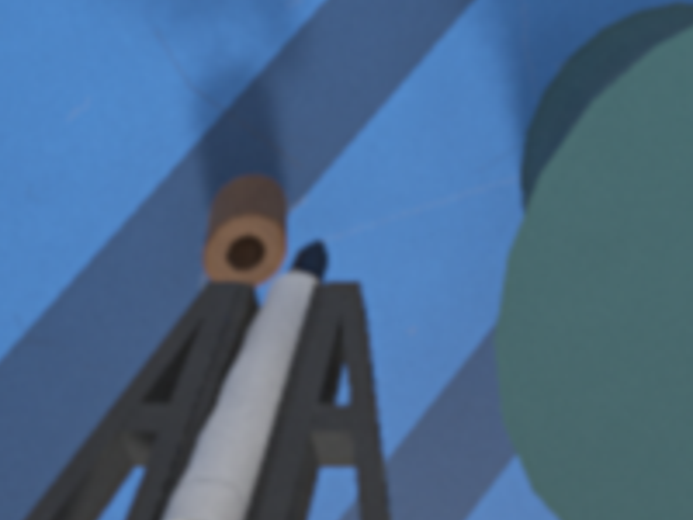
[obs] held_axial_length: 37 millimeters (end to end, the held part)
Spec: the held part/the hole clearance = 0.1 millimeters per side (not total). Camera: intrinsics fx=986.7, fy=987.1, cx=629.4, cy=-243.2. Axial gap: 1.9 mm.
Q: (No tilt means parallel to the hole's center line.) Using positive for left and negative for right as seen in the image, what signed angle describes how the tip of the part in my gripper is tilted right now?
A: -18°
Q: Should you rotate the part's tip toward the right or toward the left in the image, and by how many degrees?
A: Toward the left, 18°
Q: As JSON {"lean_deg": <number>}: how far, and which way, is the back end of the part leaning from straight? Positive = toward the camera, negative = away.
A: {"lean_deg": -13}
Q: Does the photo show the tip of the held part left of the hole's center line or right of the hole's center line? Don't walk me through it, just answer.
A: Right
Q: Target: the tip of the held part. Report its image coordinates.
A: (317, 246)
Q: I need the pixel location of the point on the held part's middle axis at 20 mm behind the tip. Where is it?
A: (260, 384)
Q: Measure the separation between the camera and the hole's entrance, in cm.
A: 14.6 cm
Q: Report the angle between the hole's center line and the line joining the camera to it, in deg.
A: 27
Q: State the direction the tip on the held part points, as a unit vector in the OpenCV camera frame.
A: [0.00, -0.25, 0.97]
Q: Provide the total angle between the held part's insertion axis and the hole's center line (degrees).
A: 23
